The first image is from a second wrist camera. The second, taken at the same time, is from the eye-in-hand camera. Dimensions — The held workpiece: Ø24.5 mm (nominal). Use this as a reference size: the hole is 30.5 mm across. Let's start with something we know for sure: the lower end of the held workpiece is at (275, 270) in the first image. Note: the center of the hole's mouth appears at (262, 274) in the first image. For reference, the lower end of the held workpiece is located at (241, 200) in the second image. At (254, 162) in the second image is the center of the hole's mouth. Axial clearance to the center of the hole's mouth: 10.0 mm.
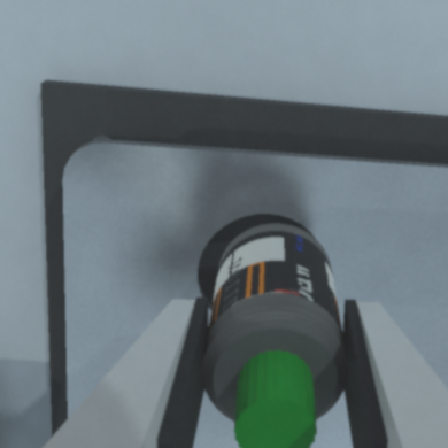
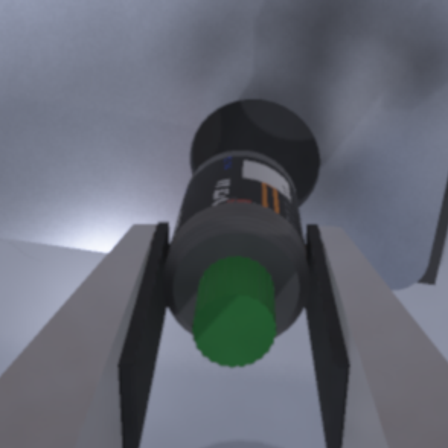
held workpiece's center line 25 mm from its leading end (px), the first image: (275, 333)
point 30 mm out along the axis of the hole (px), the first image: (276, 339)
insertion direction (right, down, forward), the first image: [-0.17, -0.36, 0.92]
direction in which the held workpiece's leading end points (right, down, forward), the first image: [-0.07, -0.40, 0.91]
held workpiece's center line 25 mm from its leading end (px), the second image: (238, 251)
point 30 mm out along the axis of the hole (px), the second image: (237, 219)
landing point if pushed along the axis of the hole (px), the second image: (246, 183)
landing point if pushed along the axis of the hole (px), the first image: (270, 253)

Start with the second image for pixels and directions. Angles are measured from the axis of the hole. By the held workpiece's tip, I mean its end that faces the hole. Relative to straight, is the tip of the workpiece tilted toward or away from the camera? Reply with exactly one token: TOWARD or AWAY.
AWAY

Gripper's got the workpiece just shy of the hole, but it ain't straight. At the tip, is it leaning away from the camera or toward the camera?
Away

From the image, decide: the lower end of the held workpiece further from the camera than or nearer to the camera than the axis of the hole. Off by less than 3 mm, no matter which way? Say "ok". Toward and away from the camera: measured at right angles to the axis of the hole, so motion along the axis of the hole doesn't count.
further

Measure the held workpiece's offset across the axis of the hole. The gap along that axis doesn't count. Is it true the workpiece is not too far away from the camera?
No

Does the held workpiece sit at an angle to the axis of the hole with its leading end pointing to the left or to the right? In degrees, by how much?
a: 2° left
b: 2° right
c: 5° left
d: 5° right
c

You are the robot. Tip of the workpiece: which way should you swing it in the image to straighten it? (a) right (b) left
a
